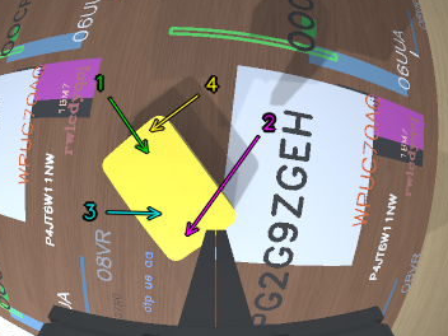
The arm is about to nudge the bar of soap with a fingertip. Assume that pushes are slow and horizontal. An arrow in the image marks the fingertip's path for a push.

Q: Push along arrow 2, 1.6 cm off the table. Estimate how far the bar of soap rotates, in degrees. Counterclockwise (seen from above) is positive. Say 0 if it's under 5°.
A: -41
